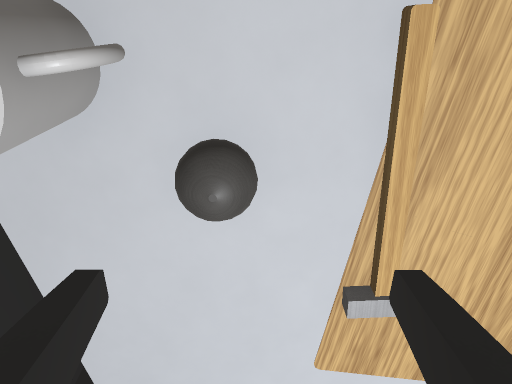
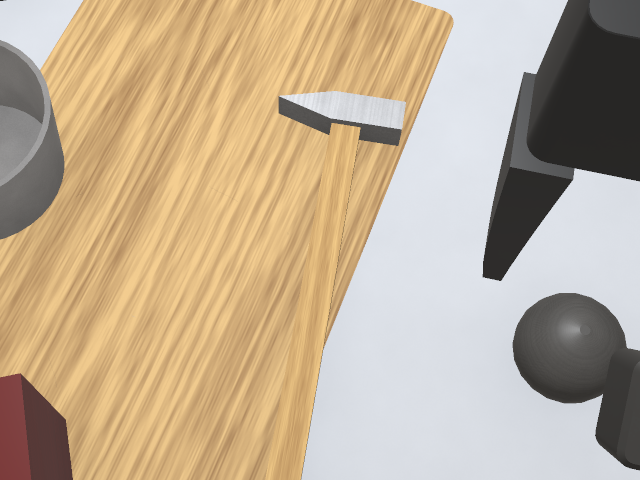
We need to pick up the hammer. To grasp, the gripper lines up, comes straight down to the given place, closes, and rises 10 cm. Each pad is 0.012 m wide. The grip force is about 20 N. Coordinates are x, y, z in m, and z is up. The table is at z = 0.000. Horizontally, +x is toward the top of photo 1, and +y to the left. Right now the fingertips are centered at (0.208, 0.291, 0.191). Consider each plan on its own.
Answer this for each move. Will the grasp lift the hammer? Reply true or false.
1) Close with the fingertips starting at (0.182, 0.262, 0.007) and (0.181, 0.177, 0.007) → false
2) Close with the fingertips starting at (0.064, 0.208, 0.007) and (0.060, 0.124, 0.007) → true
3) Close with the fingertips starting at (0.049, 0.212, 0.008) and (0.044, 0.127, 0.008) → false
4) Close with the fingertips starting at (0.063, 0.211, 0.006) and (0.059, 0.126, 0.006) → true
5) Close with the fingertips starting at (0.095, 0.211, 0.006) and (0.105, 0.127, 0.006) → true
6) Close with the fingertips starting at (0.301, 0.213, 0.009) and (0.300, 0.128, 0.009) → false
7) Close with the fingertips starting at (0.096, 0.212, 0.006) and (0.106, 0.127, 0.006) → true
